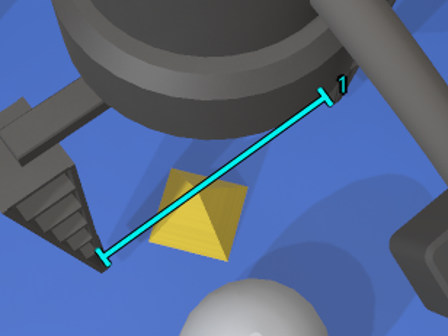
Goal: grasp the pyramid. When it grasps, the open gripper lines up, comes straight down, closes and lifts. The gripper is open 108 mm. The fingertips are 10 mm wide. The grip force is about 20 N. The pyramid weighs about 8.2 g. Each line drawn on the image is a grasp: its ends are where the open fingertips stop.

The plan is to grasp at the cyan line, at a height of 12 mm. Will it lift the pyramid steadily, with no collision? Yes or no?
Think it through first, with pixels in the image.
Open fingertips: [103, 257] and [325, 96]
Way in: clear.
The fingers overlap it by 14 mm from their tips.
They meet a corner or a slope.
That's too steep for friction to hold.
Answer: No
